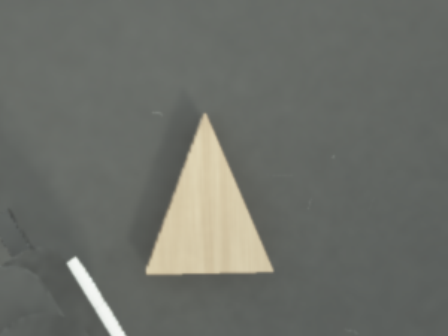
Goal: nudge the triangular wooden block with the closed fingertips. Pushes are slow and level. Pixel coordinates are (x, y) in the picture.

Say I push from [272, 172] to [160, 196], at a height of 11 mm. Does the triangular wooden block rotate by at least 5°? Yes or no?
Yes

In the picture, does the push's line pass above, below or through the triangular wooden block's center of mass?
Above it

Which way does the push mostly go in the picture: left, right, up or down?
left
